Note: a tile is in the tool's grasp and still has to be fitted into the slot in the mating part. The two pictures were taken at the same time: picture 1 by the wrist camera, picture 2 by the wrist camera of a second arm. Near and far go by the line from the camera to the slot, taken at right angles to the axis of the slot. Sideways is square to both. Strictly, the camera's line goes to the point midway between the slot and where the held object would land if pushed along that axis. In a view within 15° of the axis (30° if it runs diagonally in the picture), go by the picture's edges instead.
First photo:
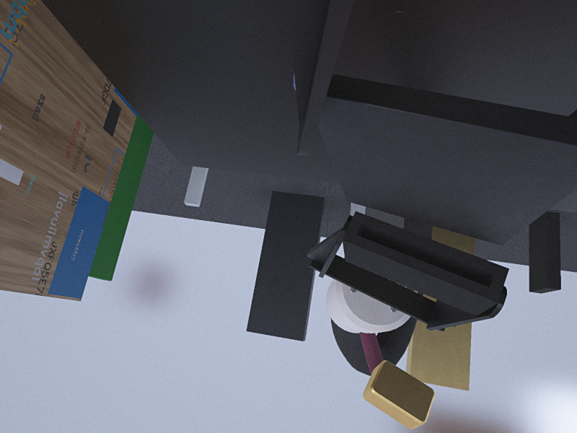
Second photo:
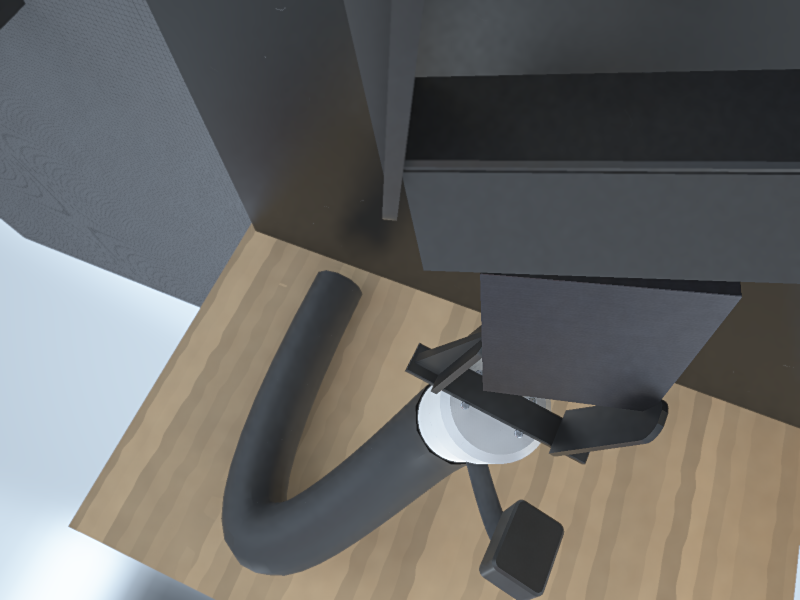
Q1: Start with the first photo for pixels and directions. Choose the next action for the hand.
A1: Tilt the tile's rear end 8.4° away from the camera, pivoting on its leading end. Roll it 4.0° clockwise, as seen from its rear end. Shift the tile 6 mm right and 6 mm towards the camera. Then push it straight in.
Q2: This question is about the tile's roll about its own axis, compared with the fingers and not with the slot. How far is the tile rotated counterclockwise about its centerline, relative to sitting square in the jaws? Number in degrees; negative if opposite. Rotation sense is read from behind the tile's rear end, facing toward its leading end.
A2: -15.2
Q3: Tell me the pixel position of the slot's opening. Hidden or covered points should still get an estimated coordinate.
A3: (421, 253)
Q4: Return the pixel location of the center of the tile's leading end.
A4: (421, 215)
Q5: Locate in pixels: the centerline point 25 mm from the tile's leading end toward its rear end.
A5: (425, 198)
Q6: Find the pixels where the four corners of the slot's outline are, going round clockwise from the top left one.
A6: (361, 223), (494, 274), (489, 287), (355, 234)
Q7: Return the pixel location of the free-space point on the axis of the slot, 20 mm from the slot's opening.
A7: (427, 240)
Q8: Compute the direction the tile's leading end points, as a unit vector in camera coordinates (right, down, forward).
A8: [0.25, 0.26, 0.93]
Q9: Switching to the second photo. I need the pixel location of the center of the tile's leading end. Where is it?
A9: (605, 274)
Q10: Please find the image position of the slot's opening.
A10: (606, 239)
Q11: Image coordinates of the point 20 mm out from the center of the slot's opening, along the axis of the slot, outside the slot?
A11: (590, 275)
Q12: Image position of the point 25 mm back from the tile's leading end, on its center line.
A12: (590, 317)
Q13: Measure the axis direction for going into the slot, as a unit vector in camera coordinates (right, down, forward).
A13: [-0.13, -0.36, -0.92]
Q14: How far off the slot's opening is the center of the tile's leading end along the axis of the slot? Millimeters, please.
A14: 32 mm
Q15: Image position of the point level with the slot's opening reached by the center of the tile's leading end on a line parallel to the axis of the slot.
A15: (635, 216)
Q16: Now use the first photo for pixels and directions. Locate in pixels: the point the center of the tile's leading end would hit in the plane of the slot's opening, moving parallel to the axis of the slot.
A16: (413, 239)
